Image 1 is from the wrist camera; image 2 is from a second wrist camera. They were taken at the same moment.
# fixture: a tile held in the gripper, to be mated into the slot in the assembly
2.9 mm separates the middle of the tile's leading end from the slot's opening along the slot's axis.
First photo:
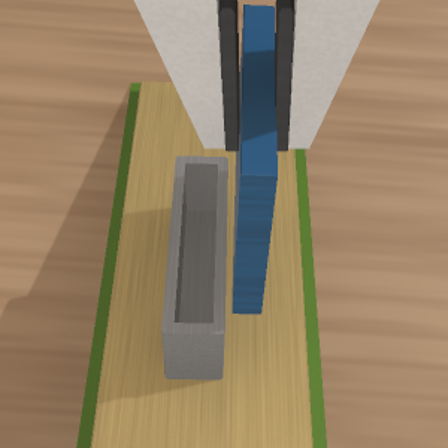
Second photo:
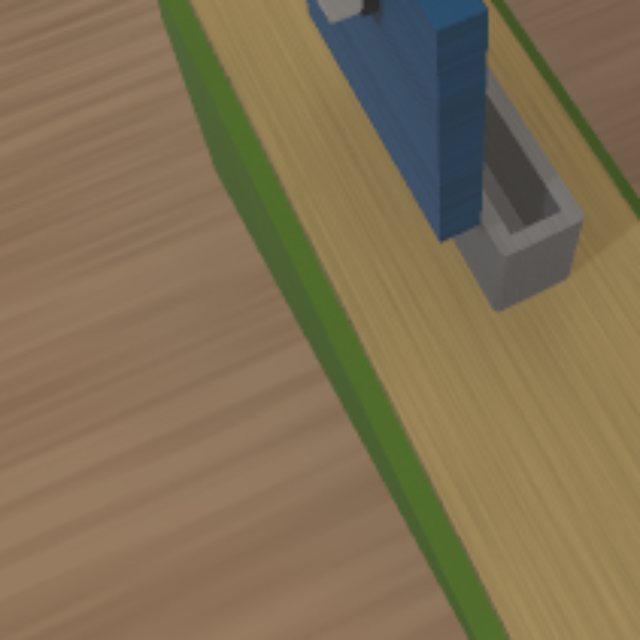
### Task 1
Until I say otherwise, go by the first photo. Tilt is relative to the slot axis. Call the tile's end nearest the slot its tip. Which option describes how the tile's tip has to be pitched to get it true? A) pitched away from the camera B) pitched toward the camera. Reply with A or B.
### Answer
B
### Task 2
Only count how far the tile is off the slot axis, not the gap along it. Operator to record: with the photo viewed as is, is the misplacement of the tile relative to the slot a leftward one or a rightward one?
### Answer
Rightward
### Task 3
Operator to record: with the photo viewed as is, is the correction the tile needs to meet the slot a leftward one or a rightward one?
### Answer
Leftward
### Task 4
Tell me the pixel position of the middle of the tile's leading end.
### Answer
(247, 228)
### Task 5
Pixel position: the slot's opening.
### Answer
(198, 236)
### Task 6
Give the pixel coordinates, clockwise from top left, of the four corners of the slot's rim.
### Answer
(185, 163), (218, 164), (213, 323), (174, 322)
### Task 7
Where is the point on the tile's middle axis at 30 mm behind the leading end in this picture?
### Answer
(256, 118)
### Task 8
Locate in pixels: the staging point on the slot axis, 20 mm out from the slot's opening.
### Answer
(197, 164)
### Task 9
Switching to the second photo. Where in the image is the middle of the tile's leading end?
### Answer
(389, 113)
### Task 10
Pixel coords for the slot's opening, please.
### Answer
(457, 96)
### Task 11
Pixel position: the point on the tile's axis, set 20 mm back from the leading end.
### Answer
(381, 6)
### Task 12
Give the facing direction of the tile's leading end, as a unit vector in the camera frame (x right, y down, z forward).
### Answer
[0.05, 0.61, 0.79]
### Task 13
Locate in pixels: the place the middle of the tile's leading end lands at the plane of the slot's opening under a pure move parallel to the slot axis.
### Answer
(389, 125)
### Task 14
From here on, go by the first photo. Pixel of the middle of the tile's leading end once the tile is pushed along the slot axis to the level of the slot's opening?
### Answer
(246, 238)
